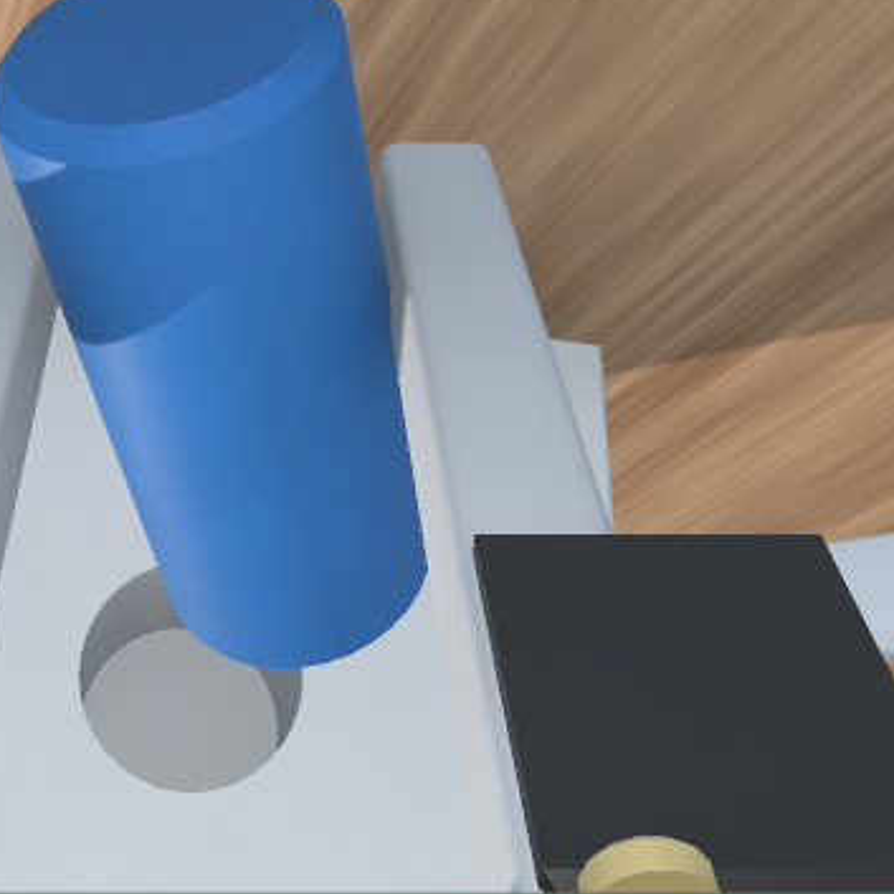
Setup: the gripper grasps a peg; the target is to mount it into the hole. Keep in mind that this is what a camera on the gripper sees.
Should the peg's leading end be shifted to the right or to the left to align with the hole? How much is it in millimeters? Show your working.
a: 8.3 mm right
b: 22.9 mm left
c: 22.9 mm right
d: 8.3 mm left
Tip at [299, 558], hole at [191, 671]
Gap along the axis ≈ 46.8 mm
Pushed straight in, it lands at [252, 690]
Its miss has a component of 63.9 px to the right
Scale that way ≈ 7.66 px/mm
Offset = 63.9 / 7.66 = 8.3 mm
=> d
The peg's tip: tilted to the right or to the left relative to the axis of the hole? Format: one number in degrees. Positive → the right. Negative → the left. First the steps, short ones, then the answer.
Tip at [299, 558]
50 mm back along its center line: [196, 176]
If it were straight, that would be at [390, 302]
The difference has a component of 225.6 px to the left
At about 13.08 px/mm, that's 225.6 / 13.08 = 17.2 mm
Its tail end leans asin(17.2 / 50) = 20° that way, so its tip points to the right
=> 20
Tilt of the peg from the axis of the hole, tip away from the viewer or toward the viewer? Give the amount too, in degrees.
toward, 11 degrees
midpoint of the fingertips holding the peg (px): [224, 195]
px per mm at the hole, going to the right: 7.6
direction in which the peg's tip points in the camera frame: [0.19, 0.79, 0.58]
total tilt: 23 degrees
